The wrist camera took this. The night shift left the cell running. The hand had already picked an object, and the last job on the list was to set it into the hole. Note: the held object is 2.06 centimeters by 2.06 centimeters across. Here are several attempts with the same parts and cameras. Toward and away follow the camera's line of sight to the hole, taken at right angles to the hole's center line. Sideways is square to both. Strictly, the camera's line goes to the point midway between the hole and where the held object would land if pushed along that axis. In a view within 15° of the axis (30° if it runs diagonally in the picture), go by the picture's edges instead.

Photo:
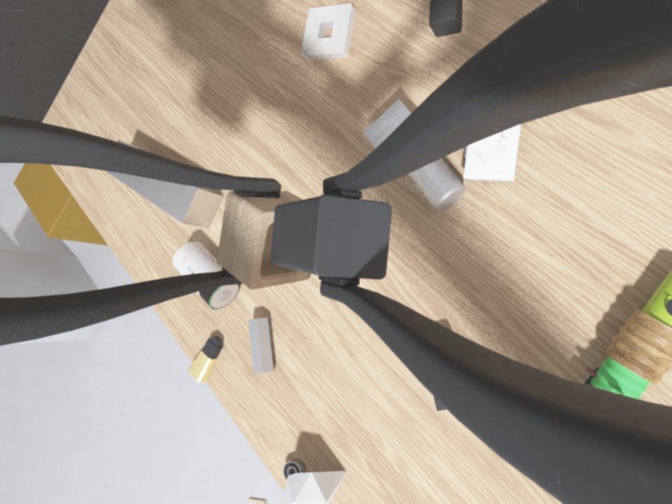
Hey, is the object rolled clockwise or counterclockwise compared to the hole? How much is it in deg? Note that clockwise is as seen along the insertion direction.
4 degrees clockwise
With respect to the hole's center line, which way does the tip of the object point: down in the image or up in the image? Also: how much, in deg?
8 degrees down
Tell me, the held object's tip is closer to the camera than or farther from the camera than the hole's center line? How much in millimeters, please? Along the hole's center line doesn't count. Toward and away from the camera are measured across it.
10.4 mm closer
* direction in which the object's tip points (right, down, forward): [-0.37, -0.04, 0.93]

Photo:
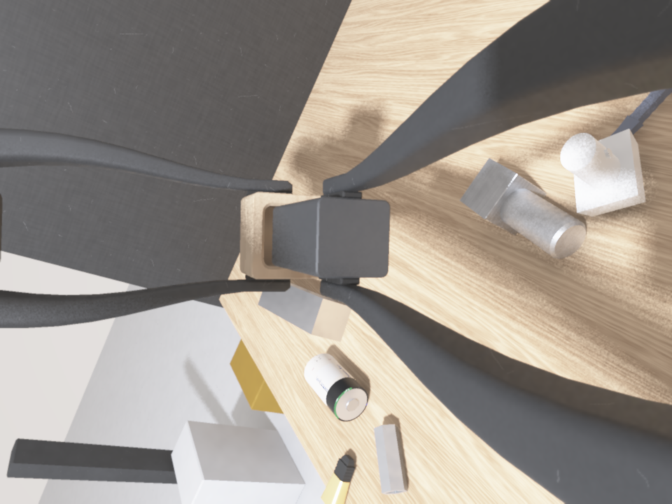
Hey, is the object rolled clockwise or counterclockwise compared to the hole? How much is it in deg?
0 degrees
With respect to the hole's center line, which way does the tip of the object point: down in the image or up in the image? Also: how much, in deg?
0 degrees
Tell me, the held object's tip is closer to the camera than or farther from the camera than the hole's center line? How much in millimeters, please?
0.0 mm
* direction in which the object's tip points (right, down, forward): [-0.37, -0.04, 0.93]

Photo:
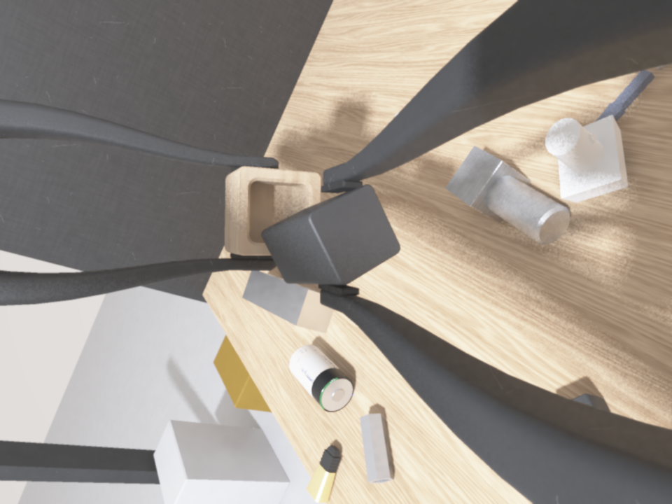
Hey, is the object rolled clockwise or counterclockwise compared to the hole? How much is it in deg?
28 degrees counterclockwise
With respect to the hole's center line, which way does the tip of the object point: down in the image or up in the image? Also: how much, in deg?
5 degrees down
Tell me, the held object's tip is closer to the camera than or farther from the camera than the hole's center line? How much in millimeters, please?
3.7 mm farther
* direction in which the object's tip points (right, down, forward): [-0.40, 0.05, 0.91]

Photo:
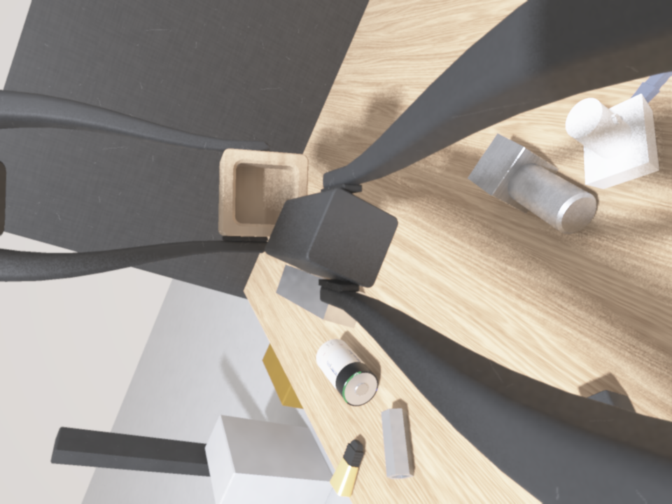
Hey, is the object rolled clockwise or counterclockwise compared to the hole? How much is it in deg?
23 degrees clockwise
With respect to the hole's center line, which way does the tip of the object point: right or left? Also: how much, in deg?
5 degrees left
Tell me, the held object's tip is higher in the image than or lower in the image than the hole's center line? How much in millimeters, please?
15.6 mm lower
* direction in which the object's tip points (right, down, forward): [-0.37, -0.04, 0.93]

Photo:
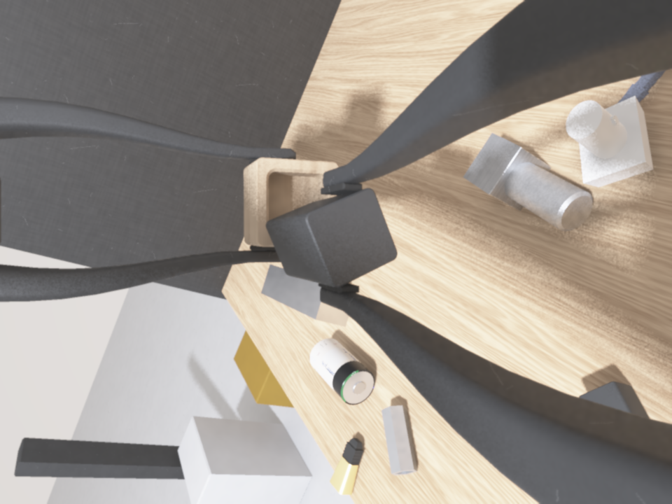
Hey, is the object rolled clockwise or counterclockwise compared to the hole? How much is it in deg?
23 degrees counterclockwise
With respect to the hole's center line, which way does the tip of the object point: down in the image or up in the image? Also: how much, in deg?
1 degree down
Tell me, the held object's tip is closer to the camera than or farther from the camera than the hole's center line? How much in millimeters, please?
1.6 mm closer
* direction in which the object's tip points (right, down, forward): [-0.36, -0.02, 0.93]

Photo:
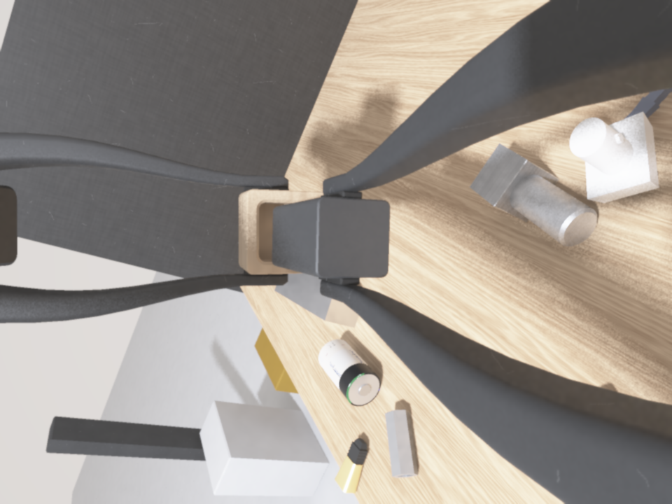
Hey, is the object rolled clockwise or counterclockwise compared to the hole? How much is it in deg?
1 degree clockwise
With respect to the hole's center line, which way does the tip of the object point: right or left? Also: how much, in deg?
3 degrees left
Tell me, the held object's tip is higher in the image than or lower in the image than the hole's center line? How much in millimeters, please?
1.2 mm lower
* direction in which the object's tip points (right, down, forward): [-0.37, -0.04, 0.93]

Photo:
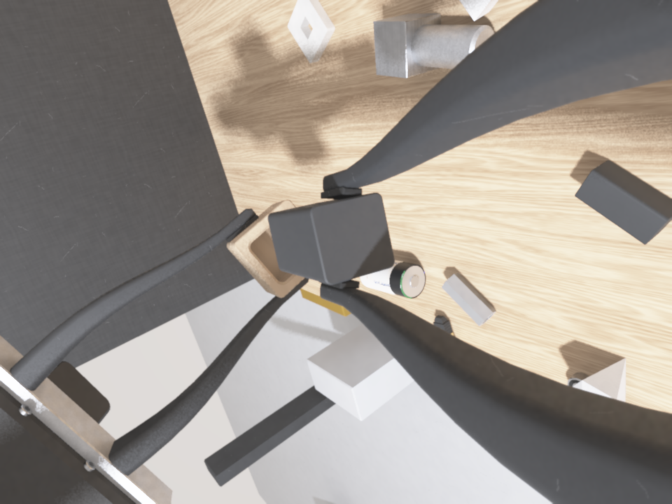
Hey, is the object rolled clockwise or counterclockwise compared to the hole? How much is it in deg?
27 degrees clockwise
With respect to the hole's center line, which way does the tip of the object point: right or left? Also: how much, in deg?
1 degree left
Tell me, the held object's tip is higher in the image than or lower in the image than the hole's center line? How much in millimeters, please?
4.4 mm higher
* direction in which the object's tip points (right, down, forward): [-0.37, -0.04, 0.93]

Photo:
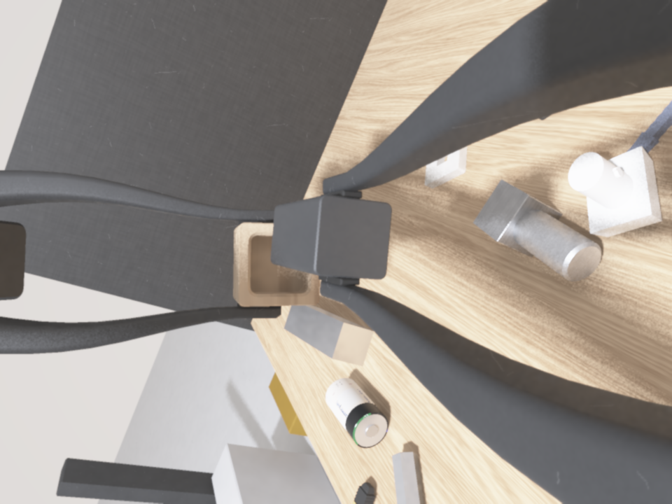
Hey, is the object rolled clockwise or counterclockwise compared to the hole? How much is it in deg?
4 degrees clockwise
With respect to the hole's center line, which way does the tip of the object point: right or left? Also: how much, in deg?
5 degrees left
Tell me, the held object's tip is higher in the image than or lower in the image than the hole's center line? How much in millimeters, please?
9.9 mm higher
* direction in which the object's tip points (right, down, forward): [-0.37, -0.04, 0.93]
